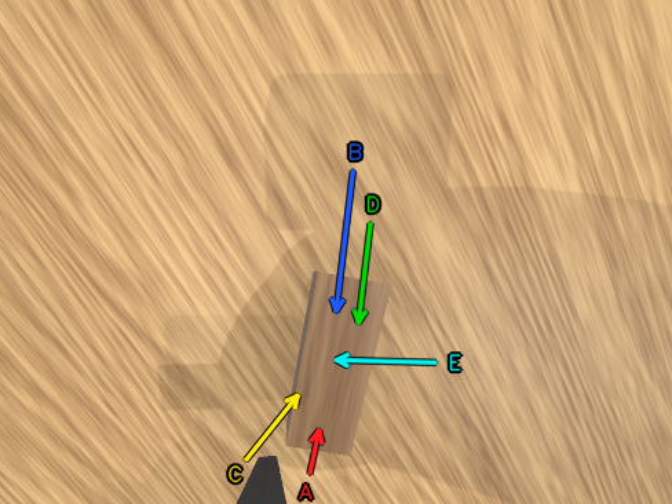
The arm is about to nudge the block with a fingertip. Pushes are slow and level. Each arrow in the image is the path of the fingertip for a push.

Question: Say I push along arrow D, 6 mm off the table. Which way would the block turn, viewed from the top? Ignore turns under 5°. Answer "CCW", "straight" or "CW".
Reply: CW
